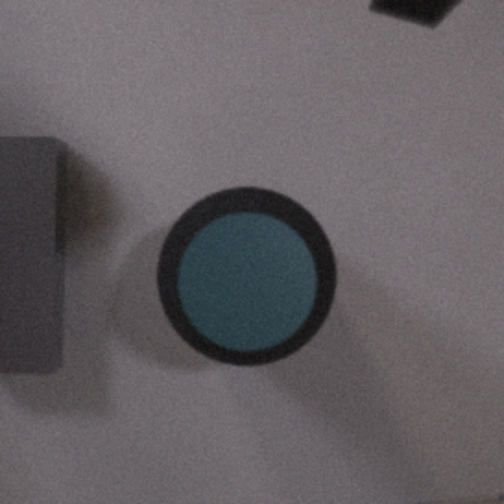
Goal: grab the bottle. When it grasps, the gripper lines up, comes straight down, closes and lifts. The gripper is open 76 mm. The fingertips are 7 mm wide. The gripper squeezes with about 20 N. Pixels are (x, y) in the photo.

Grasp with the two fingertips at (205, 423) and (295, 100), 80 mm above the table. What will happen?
It's held firmly, and lifts cleanly.
